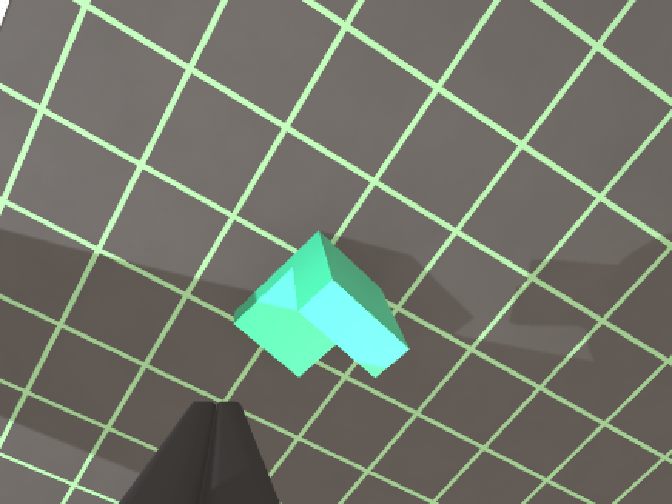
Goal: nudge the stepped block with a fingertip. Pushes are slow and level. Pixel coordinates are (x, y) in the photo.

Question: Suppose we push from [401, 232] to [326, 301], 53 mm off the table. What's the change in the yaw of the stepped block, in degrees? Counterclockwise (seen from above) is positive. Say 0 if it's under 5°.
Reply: 29
